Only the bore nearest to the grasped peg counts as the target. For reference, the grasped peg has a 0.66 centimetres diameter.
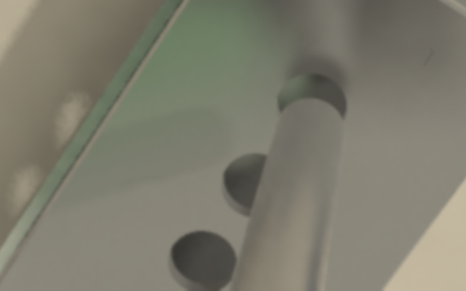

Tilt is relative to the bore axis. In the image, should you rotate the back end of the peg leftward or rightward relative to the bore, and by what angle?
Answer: Rightward, 2.2°

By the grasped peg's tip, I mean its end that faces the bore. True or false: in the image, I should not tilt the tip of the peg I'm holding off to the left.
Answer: False
